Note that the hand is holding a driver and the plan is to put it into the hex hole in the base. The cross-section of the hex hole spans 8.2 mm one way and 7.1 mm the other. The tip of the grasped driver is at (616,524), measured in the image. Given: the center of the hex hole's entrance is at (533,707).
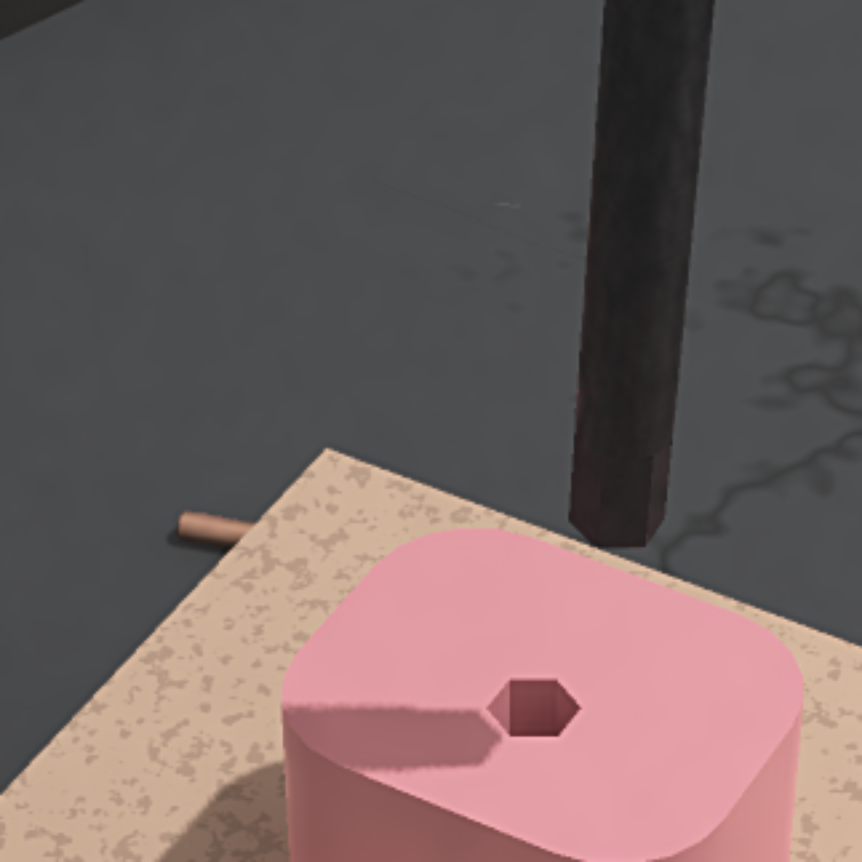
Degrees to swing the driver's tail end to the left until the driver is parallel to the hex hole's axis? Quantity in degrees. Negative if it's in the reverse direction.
2
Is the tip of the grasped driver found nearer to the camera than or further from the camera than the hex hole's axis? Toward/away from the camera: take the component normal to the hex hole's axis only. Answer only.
nearer
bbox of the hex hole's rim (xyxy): [489, 679, 578, 736]
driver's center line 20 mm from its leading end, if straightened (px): (623,324)
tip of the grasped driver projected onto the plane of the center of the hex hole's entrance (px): (608,739)
